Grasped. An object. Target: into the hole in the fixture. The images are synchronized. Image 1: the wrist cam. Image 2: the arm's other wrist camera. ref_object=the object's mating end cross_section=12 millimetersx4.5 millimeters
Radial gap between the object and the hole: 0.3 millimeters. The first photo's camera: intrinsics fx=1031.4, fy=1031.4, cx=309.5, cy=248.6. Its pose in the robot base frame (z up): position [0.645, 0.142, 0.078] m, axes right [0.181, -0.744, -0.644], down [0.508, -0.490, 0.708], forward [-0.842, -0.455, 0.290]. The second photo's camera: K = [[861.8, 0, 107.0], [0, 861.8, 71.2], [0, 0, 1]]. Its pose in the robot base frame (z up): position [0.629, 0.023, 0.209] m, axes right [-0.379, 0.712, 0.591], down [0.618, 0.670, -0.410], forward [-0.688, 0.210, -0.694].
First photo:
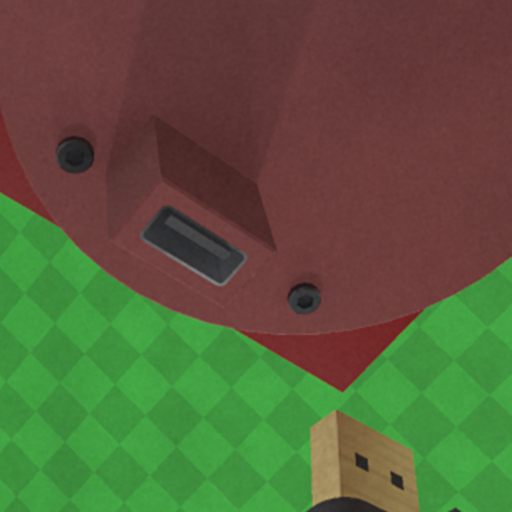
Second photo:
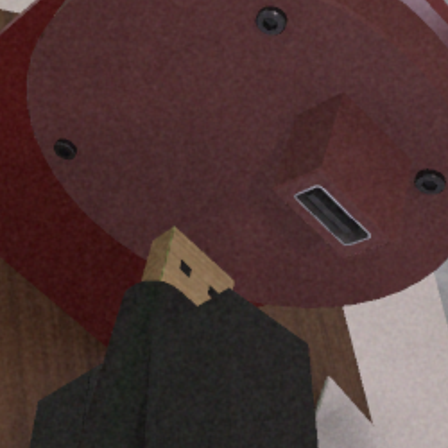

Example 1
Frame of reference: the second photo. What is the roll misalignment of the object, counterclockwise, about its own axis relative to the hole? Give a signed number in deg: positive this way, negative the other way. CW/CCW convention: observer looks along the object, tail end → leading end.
1
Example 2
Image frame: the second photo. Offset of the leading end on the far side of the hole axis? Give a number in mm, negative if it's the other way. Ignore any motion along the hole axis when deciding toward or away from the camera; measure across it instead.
-11
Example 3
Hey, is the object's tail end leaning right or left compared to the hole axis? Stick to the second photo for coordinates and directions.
right
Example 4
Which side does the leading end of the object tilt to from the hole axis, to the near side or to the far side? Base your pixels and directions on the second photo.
far side
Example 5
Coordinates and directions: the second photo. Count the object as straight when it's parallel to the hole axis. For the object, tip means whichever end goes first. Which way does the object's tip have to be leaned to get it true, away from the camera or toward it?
Toward
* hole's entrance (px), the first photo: (194, 246)
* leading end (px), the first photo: (362, 438)
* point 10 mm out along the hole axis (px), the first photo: (201, 290)
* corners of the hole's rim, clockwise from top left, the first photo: (166, 206), (246, 256), (221, 284), (141, 236)
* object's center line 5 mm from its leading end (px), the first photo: (364, 475)
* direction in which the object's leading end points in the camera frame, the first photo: [-0.03, -0.68, 0.73]
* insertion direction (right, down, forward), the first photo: [-0.18, -0.51, 0.84]
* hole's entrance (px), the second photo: (332, 216)
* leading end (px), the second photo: (193, 260)
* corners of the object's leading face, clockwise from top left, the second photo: (151, 240), (174, 224), (235, 280), (211, 294)
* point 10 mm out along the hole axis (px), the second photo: (319, 263)
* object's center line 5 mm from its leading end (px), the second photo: (188, 285)
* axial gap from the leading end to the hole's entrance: 25 mm
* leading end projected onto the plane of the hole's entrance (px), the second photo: (242, 138)
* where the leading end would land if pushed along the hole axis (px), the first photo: (319, 313)
